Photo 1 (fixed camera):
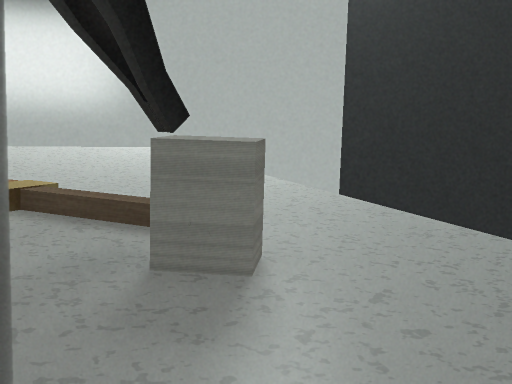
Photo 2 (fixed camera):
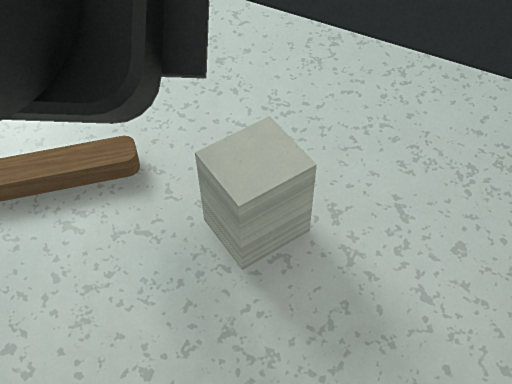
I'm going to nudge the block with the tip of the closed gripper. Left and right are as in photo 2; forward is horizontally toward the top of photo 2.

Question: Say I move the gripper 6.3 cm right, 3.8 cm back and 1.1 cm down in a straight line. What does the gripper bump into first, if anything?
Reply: The block
